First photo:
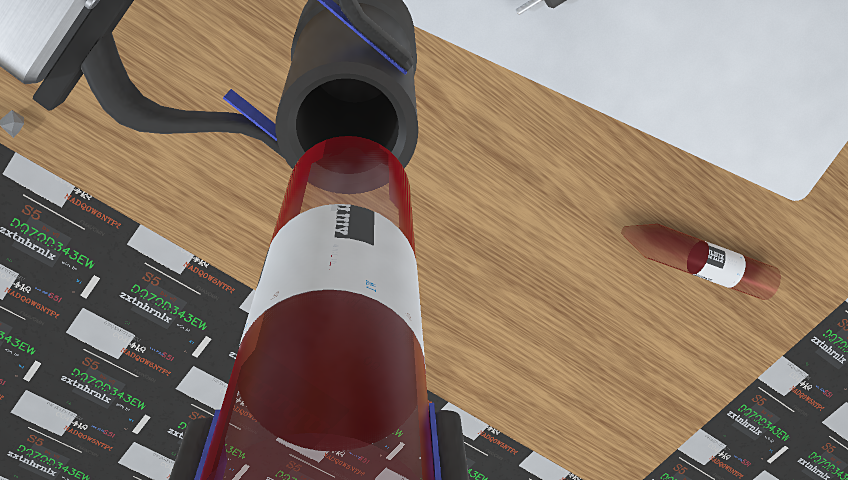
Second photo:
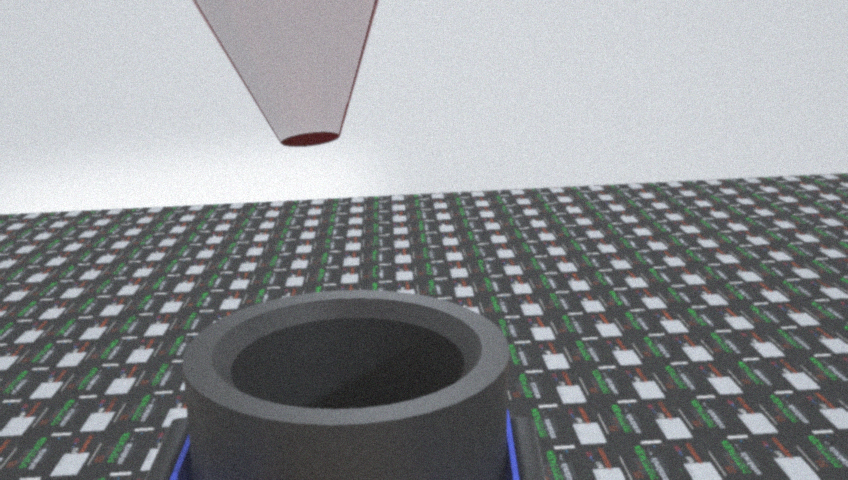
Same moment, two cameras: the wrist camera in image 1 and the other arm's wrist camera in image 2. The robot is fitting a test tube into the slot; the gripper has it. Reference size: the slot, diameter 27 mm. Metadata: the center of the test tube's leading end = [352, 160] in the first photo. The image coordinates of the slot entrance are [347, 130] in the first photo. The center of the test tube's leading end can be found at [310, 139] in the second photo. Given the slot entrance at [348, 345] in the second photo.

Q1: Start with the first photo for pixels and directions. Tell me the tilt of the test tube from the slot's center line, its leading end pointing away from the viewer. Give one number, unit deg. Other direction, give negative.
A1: 6

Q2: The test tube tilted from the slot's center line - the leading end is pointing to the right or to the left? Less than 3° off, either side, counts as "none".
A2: none

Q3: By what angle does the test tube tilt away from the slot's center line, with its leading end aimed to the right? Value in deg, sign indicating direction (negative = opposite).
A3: 1

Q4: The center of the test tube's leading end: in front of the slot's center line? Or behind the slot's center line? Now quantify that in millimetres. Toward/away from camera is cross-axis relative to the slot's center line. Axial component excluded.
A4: 3 mm in front

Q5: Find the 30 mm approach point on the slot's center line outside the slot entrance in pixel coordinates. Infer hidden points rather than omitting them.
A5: [342, 181]

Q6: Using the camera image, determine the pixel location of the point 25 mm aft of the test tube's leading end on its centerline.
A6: [349, 198]

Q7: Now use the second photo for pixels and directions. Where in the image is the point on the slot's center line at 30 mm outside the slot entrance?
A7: [341, 83]

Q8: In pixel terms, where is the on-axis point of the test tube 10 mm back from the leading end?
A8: [297, 45]

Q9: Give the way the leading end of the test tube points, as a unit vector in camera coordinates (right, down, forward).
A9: [0.09, 0.93, 0.35]

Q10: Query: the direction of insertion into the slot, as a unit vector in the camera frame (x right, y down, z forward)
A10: [0.00, 0.96, 0.29]

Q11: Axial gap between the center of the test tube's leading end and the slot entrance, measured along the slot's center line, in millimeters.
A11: 24 mm

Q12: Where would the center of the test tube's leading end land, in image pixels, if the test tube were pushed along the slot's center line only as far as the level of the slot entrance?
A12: [318, 344]

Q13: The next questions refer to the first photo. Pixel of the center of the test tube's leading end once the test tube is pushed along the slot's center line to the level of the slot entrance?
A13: [355, 121]

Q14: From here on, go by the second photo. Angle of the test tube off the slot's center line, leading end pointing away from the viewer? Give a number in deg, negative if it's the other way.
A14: 3

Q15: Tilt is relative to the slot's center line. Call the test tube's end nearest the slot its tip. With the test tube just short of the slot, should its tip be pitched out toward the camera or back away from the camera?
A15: Out toward the camera
